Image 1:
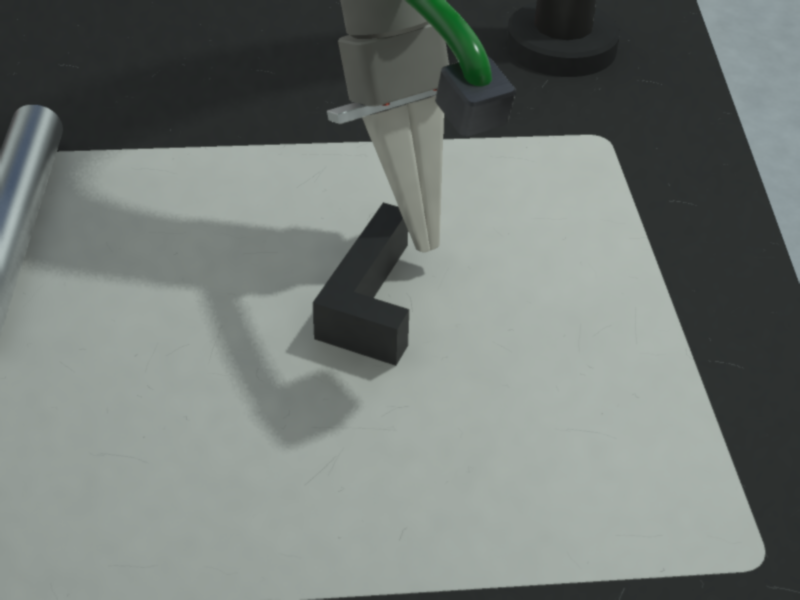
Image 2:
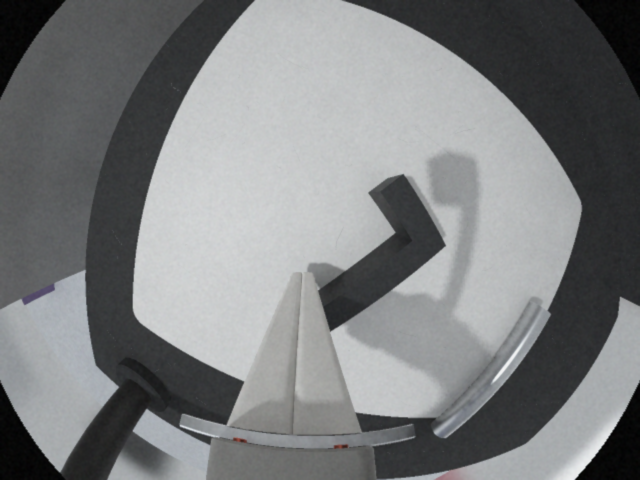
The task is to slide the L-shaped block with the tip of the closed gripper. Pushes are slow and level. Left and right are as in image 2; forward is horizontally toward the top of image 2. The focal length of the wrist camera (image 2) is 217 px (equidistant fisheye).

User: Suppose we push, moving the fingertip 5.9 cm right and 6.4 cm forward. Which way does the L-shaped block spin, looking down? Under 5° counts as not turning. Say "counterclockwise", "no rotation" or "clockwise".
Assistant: clockwise

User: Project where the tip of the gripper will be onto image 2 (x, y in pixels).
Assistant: [395, 176]
